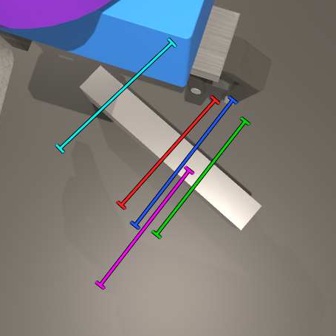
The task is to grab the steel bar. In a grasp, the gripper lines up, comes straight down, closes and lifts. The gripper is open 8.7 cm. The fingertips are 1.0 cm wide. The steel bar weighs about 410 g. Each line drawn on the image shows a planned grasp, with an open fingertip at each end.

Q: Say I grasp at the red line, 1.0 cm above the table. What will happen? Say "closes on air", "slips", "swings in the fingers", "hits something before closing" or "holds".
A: holds
